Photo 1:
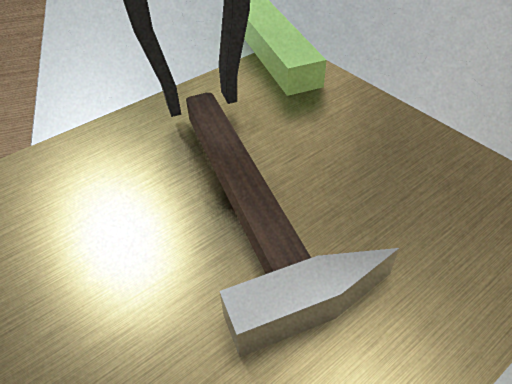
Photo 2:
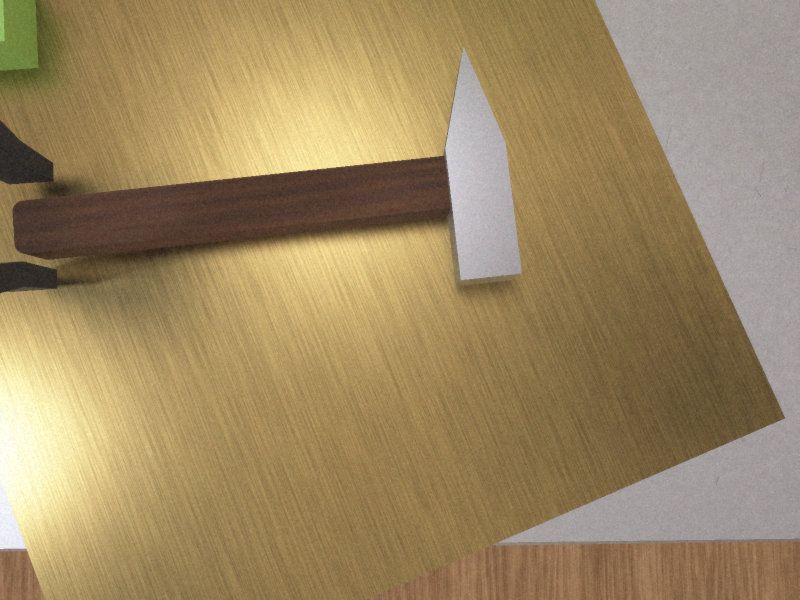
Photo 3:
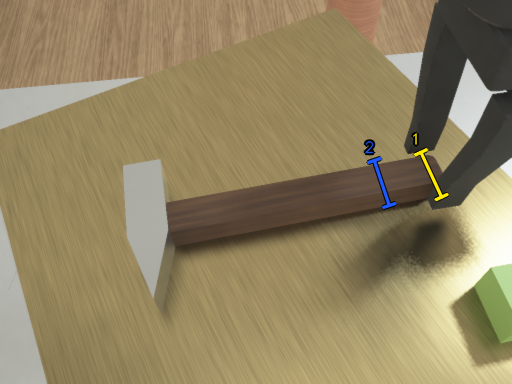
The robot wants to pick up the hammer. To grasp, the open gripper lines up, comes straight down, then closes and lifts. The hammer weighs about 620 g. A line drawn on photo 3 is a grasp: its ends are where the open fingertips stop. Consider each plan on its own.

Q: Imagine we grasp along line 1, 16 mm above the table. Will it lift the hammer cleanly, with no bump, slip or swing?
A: No.

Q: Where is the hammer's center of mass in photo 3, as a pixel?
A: (167, 218)

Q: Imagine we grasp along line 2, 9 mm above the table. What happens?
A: It swings in the fingers, since they grip too far from its center of mass.
